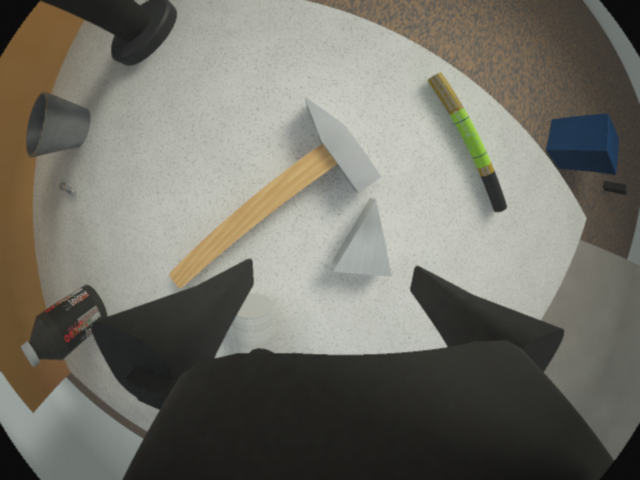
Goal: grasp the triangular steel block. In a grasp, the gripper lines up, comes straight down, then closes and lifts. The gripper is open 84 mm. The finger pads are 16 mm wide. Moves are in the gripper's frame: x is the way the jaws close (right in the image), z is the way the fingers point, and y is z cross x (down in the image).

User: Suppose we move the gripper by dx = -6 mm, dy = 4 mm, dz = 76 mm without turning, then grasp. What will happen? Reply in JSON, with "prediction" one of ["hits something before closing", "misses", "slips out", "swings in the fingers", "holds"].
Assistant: {"prediction": "hits something before closing"}
